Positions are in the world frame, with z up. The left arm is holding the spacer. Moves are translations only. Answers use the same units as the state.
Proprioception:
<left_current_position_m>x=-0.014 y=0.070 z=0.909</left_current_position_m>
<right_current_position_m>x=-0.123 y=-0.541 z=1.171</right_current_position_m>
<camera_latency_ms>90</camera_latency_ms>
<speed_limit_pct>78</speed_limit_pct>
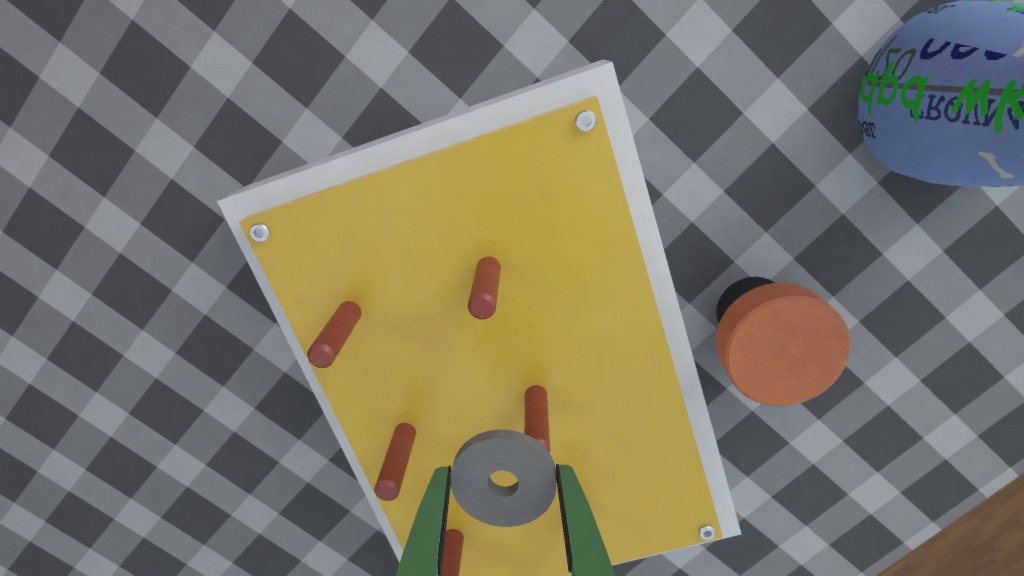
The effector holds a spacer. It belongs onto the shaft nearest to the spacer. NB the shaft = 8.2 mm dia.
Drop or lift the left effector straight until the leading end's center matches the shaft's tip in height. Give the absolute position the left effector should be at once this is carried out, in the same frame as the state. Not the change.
x=-0.014 y=0.070 z=0.900
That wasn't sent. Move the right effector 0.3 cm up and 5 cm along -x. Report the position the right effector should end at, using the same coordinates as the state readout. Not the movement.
x=-0.173 y=-0.541 z=1.174
